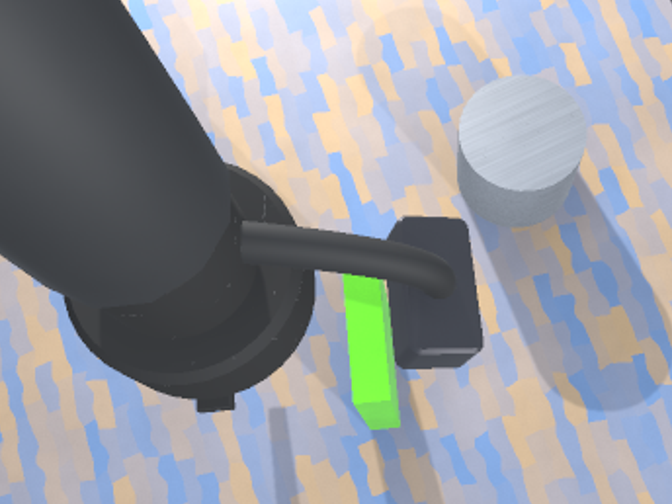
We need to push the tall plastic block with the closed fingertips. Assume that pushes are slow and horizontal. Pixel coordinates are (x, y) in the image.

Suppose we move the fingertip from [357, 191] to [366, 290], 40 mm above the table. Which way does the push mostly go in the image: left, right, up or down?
down

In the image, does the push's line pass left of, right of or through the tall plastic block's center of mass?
Through it

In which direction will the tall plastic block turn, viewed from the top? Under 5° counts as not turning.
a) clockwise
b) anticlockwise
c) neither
c
